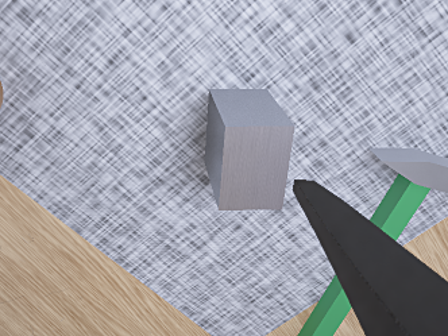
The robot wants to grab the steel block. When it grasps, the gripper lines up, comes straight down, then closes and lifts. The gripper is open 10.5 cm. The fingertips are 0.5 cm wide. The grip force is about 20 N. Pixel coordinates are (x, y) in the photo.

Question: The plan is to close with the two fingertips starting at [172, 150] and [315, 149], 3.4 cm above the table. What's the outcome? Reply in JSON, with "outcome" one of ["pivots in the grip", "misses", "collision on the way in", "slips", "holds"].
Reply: {"outcome": "holds"}
